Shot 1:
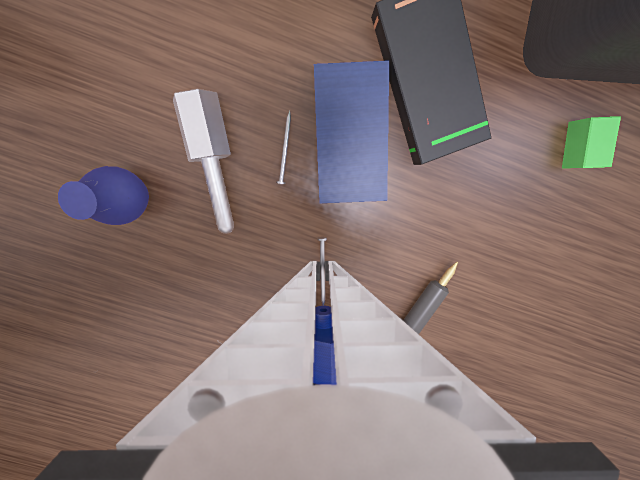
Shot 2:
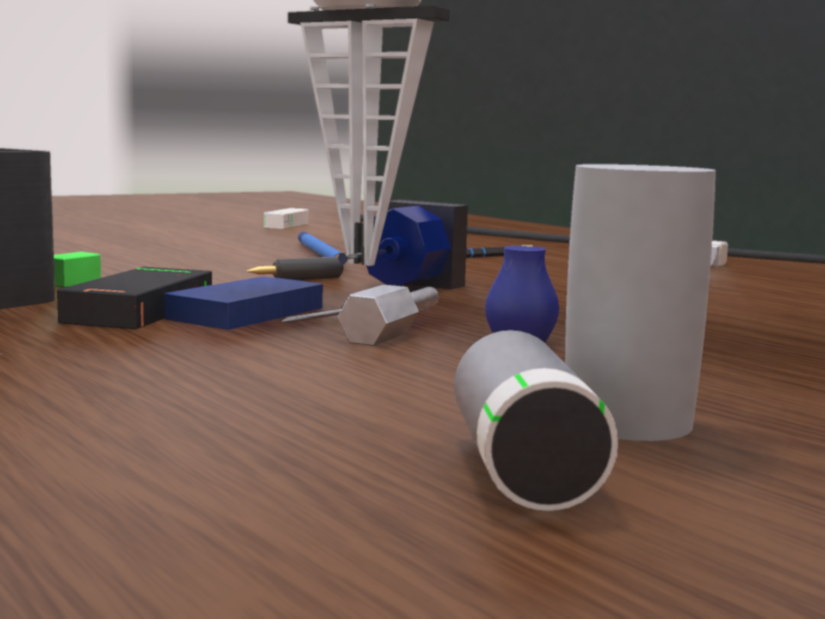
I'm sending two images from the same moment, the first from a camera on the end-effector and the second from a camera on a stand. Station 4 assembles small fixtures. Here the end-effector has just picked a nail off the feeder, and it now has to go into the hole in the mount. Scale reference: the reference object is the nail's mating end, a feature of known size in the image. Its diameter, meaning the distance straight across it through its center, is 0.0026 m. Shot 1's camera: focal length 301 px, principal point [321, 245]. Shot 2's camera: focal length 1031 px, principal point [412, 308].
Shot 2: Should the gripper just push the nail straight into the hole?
Yes. It's lined up and straight, so guide it straight in.
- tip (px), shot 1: [323, 305]
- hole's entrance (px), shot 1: [323, 310]
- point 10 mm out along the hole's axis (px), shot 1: [323, 294]
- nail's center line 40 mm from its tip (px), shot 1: [321, 238]
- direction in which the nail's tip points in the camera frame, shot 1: [0.02, 0.97, 0.24]
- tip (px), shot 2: [386, 251]
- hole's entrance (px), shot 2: [389, 249]
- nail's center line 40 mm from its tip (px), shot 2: [342, 257]
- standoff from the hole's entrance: 0.3 cm
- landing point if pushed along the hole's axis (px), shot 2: [389, 250]
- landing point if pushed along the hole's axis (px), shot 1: [323, 309]

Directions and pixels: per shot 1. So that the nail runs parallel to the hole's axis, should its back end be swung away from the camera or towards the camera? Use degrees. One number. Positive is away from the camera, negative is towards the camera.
0.0
